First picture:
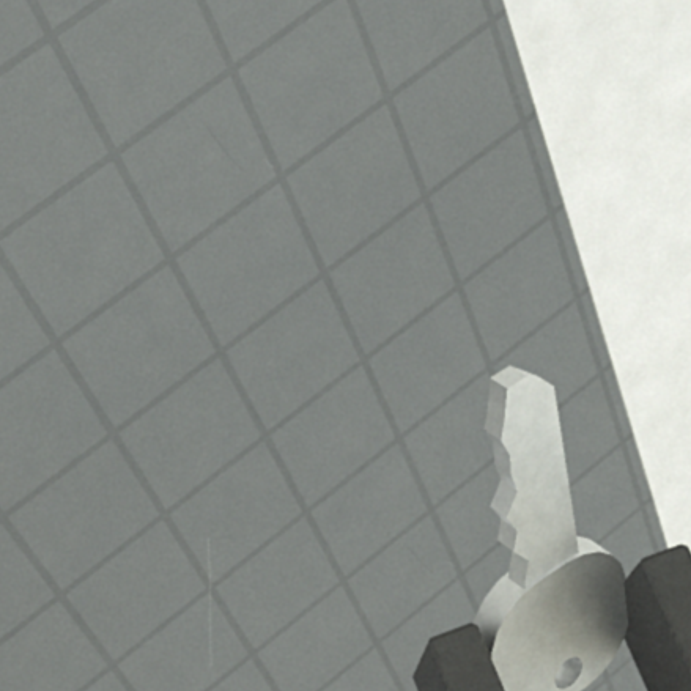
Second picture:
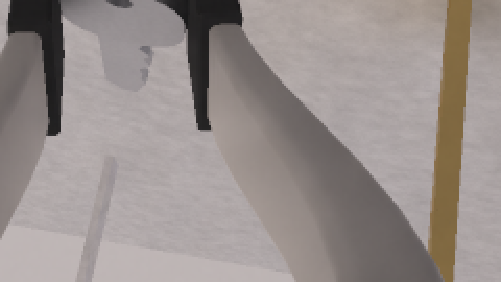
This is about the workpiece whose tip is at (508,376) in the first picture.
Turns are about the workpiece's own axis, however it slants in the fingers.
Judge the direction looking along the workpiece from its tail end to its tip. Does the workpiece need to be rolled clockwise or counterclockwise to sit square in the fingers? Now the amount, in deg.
16 degrees counterclockwise
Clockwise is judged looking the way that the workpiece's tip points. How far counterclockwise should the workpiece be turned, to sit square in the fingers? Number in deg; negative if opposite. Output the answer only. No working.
16
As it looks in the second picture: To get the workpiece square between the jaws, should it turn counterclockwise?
Yes
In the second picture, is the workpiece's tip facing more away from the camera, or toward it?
Away
